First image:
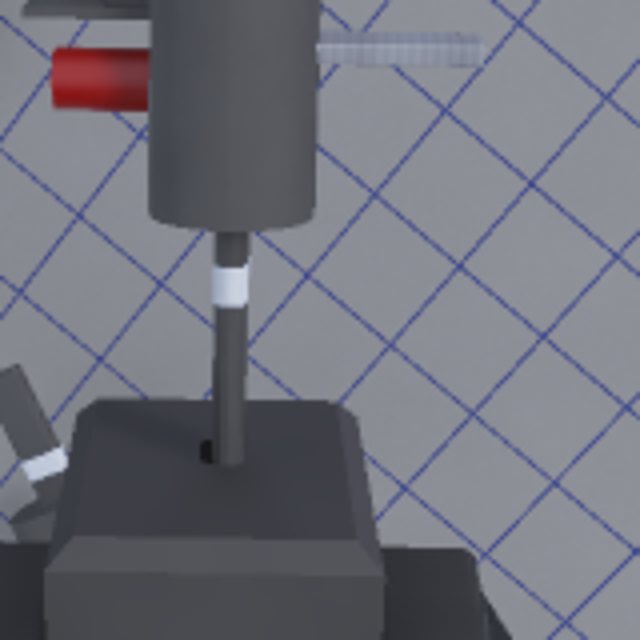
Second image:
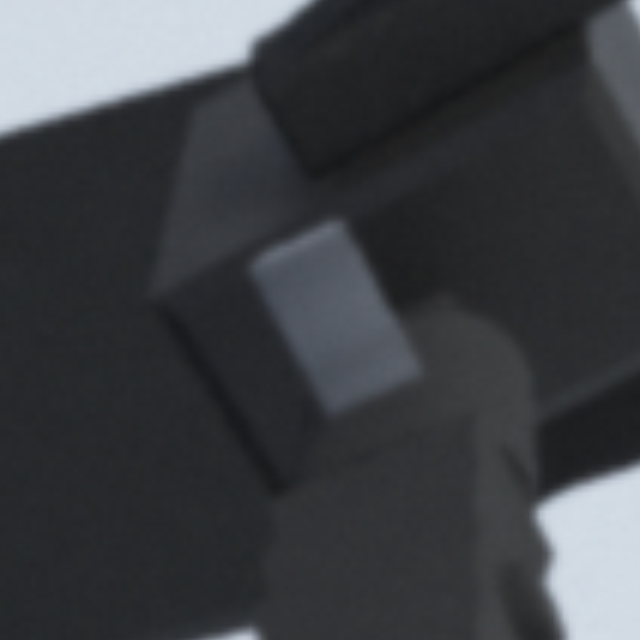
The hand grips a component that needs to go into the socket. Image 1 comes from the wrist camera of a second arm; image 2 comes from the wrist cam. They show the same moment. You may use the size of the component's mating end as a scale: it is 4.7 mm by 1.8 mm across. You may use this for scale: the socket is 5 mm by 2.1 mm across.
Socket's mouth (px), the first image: x=218, y=451
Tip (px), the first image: x=228, y=454
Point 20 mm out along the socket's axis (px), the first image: x=223, y=102
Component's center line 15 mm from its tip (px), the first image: x=233, y=194
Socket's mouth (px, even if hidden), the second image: x=409, y=333
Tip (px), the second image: x=419, y=317
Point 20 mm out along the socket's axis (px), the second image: x=404, y=461
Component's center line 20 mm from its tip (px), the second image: x=415, y=444
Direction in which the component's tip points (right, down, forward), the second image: [0.03, -0.45, 0.89]
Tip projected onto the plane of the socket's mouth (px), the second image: x=419, y=316
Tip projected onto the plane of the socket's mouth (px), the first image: x=228, y=456
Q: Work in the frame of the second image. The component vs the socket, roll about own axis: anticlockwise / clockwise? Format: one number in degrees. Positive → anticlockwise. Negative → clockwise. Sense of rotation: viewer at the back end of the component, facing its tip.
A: -3
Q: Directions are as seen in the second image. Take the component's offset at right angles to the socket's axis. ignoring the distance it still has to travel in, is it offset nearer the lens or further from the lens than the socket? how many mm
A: nearer the lens, 1.0 mm
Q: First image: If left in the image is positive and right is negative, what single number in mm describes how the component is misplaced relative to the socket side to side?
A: -0.6 mm
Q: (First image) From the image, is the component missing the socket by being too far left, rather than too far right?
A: No
